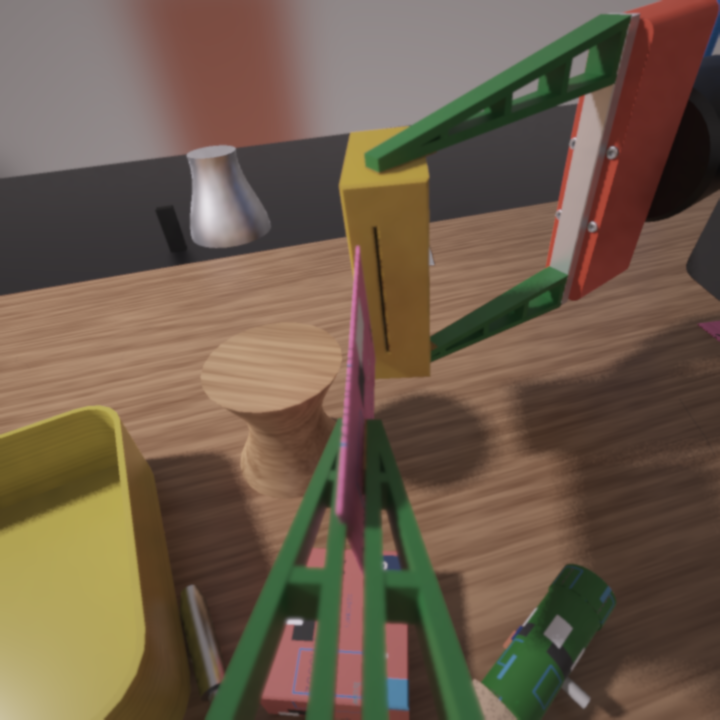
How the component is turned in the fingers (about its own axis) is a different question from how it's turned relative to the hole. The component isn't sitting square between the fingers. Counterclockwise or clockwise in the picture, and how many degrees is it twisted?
Counterclockwise, 8°

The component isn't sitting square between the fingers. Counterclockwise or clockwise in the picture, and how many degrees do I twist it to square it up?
Clockwise, 8°

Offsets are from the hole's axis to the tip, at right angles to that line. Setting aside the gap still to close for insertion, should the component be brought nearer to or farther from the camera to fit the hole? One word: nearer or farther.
nearer

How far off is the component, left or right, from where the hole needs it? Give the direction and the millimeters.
5 mm left

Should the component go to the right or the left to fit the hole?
It should go to the right.

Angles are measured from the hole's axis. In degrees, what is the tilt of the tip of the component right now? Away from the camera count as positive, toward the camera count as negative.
-5°

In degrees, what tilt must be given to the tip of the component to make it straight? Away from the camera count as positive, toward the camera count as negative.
+5°
